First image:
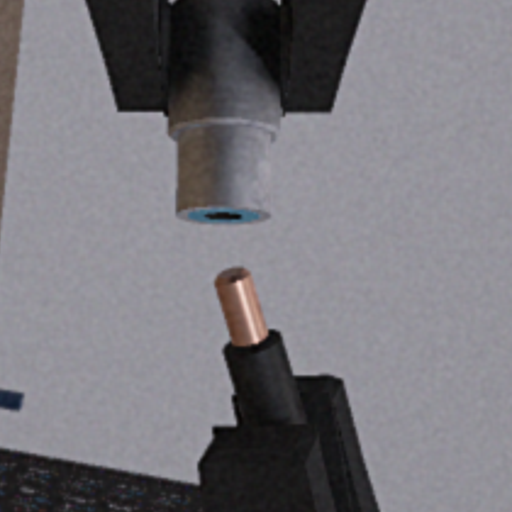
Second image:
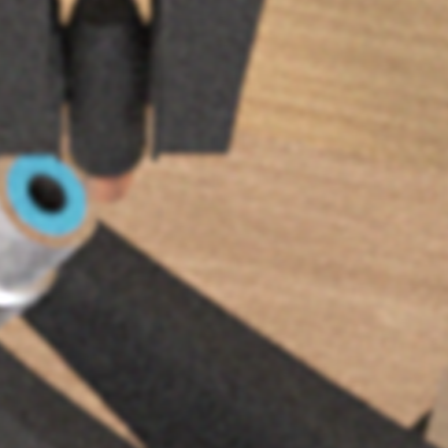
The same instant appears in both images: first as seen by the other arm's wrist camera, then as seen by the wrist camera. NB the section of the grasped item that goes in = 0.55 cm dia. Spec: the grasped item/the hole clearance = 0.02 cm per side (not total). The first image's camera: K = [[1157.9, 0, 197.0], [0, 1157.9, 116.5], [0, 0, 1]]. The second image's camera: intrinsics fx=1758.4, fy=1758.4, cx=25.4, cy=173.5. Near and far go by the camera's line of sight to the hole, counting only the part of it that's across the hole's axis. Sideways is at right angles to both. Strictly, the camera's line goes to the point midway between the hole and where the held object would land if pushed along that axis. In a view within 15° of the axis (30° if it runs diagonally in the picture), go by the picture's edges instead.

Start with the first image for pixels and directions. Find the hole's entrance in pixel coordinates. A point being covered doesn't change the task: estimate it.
(223, 216)

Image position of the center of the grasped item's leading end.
(230, 271)

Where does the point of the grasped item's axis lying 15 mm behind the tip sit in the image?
(259, 368)

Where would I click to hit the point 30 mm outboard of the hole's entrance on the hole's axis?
(221, 427)

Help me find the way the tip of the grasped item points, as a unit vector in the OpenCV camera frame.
[-0.28, -0.95, -0.16]

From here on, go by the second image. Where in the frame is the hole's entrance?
(46, 194)

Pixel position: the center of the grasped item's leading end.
(107, 184)

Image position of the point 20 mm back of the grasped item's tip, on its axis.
(106, 106)

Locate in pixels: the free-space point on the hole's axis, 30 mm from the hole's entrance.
(181, 67)

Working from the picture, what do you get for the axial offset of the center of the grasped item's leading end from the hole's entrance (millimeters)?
8.8

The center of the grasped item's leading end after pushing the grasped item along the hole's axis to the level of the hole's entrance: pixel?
(70, 217)

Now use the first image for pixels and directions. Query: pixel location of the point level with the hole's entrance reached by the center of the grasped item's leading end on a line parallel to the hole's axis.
(230, 211)

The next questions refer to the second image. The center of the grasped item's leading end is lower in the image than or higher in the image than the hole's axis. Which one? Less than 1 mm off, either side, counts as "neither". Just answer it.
Lower

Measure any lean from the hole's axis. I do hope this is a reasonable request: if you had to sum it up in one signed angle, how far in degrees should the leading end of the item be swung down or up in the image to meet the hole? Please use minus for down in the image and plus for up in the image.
+18°

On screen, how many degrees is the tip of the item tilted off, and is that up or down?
18°, down

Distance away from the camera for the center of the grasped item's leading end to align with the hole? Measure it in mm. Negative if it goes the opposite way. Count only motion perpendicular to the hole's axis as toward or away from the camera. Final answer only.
-0.2

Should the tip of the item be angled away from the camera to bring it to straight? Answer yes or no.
no

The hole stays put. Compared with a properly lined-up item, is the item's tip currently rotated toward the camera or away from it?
The tip is rotated 26° away from the camera.

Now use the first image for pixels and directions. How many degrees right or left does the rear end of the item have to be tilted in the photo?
17° left.
